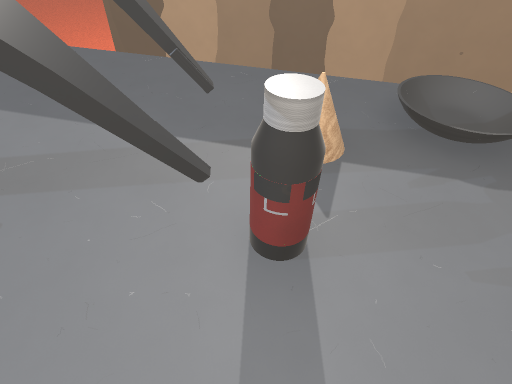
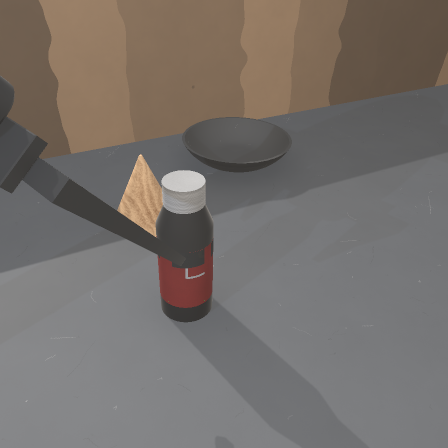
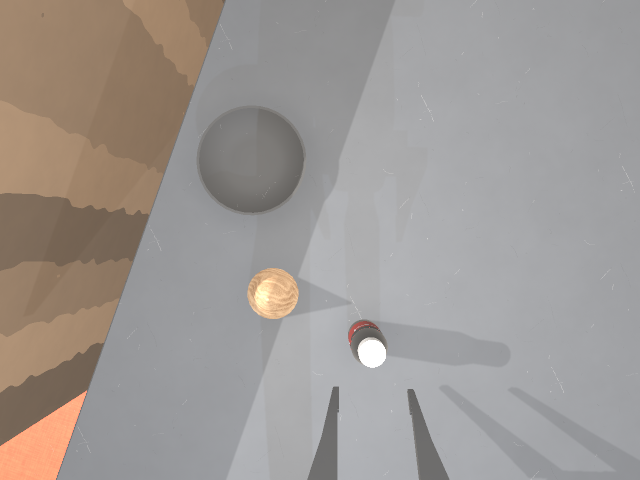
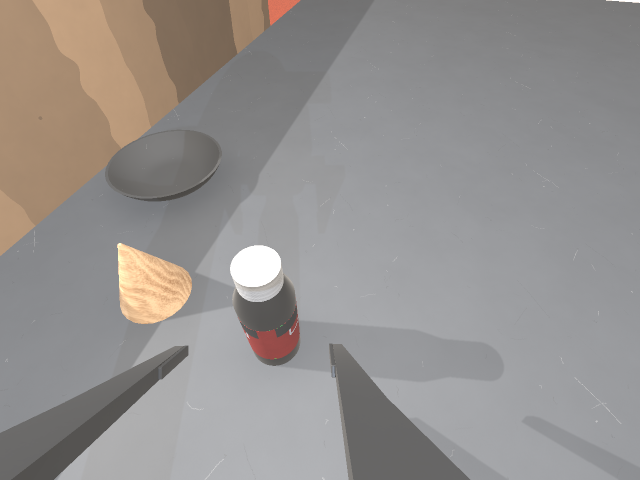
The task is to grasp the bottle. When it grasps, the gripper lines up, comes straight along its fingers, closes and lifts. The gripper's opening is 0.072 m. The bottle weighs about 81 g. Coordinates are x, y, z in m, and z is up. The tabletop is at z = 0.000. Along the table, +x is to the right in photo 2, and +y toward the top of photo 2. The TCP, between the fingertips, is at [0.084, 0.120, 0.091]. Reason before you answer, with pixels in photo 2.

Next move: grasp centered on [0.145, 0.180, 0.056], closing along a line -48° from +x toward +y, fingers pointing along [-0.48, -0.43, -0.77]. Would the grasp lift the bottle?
Open fingertips: [203, 204] and [269, 246]
Their height above the table: 0.056 m
Way in: clear.
Between the pads: nothing. They close 0.032 m to the side of it.
Answer: No
